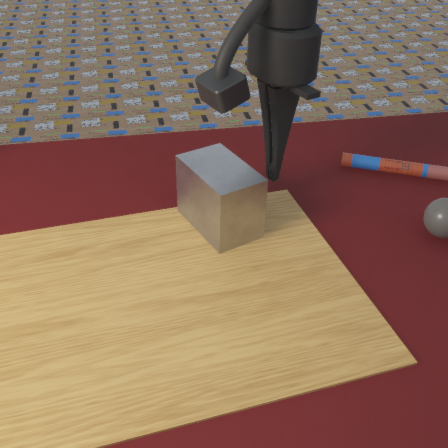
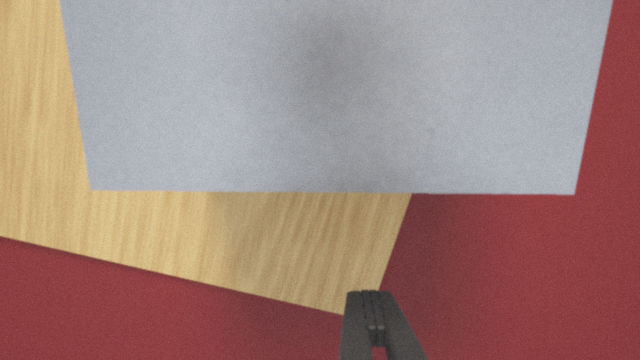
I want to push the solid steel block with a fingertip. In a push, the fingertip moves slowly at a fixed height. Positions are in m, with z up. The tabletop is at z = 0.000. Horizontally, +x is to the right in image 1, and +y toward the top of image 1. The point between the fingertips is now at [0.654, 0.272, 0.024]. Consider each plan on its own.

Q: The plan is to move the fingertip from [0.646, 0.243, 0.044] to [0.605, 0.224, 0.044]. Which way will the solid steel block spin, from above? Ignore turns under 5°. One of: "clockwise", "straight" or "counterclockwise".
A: straight

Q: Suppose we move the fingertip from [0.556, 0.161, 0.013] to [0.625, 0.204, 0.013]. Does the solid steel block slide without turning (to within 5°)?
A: No.

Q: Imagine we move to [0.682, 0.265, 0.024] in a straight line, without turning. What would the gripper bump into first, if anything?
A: Nothing

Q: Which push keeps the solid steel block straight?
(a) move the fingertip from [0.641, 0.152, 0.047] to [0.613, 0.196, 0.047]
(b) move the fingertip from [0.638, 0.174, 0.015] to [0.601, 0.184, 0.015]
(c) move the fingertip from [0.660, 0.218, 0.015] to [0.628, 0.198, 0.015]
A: (a)

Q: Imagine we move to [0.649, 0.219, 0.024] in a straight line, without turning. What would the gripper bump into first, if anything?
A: Nothing

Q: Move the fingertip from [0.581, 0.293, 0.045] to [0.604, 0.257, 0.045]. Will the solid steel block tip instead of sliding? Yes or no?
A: No

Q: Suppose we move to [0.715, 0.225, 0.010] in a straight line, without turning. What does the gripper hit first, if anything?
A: Nothing

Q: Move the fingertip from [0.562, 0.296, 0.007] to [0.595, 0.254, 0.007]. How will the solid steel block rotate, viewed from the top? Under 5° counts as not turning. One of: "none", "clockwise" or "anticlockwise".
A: clockwise

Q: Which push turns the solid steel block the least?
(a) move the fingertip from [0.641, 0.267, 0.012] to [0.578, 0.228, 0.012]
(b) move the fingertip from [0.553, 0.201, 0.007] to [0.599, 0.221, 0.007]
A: (b)

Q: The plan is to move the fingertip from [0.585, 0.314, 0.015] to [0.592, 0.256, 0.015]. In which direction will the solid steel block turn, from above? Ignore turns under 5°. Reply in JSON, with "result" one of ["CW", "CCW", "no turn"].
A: {"result": "no turn"}

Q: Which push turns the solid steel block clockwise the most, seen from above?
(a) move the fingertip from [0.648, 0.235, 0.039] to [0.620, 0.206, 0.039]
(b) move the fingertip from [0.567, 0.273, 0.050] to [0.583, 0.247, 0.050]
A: (a)
